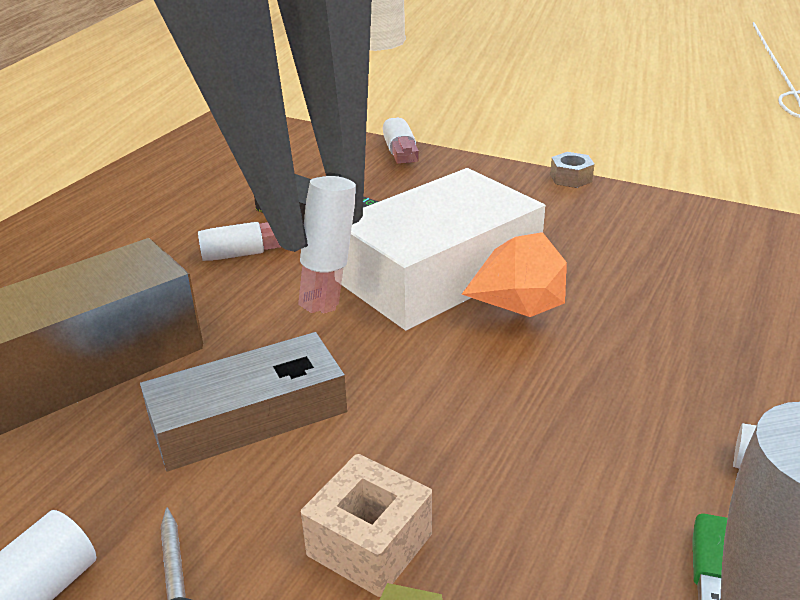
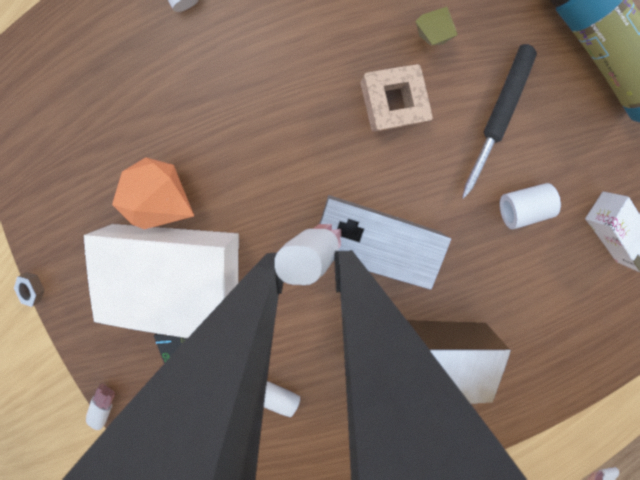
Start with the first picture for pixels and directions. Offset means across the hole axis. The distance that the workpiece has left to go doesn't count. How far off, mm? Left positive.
-10 mm

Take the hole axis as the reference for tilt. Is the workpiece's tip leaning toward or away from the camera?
It's leaning toward the camera.

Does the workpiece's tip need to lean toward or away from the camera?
It needs to lean away from the camera.

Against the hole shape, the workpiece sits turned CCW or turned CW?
CCW

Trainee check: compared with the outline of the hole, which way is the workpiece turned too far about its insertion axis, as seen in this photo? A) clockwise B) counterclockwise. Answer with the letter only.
B

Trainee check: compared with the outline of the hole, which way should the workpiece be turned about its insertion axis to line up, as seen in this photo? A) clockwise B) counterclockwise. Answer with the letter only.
A

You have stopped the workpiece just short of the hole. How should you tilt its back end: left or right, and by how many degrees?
Left, 11°

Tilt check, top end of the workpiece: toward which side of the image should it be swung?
Left

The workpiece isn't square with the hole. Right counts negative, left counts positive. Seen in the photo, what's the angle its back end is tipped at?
-11°

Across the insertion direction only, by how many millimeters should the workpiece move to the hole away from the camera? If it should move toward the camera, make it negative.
-4 mm

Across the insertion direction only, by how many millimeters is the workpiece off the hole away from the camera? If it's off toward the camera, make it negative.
+4 mm

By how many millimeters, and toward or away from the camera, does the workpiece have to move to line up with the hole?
4 mm toward the camera.
